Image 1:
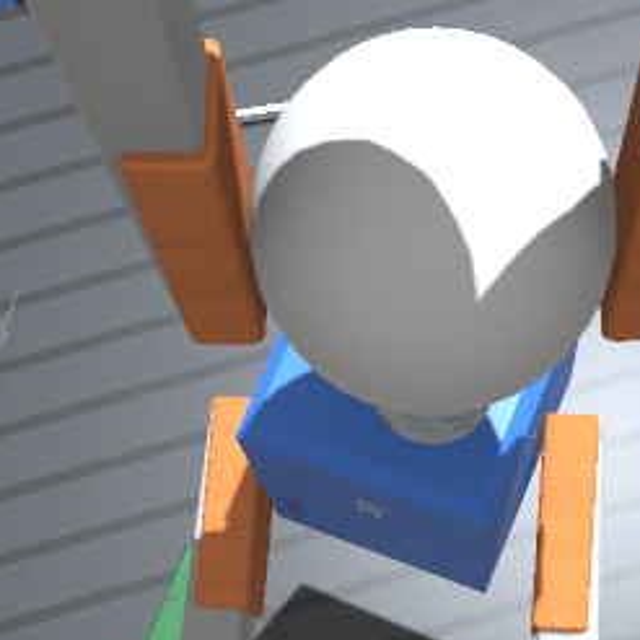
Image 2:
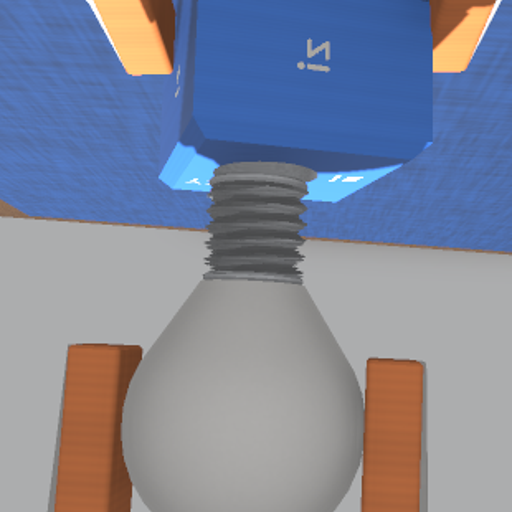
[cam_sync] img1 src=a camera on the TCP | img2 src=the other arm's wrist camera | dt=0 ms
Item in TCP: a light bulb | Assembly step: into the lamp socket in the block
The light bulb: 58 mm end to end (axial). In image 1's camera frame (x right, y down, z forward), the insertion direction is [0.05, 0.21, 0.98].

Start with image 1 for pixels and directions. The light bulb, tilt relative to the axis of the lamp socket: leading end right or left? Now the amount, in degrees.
2.0° left
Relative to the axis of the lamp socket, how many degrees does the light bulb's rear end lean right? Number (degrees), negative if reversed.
2.0
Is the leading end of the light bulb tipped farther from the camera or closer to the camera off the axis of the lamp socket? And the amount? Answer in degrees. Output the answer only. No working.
1.7° closer
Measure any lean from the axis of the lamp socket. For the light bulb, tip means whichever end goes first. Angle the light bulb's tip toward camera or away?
away
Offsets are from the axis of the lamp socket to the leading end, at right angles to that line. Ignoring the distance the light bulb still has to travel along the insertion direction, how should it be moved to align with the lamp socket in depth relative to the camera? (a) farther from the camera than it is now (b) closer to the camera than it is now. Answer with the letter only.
a
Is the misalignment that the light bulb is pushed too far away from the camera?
No
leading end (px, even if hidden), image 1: [433, 389]
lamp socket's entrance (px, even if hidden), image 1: [433, 348]
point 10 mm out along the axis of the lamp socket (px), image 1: [430, 316]
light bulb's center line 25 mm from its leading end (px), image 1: [432, 298]
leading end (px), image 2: [258, 181]
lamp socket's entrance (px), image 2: [265, 174]
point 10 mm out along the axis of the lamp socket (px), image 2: [264, 230]
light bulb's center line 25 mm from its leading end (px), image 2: [250, 333]
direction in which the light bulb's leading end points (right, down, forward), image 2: [0.05, -0.99, 0.13]
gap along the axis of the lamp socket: 0.003 m
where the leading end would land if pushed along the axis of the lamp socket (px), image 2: [259, 164]
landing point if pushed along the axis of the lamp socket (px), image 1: [433, 398]
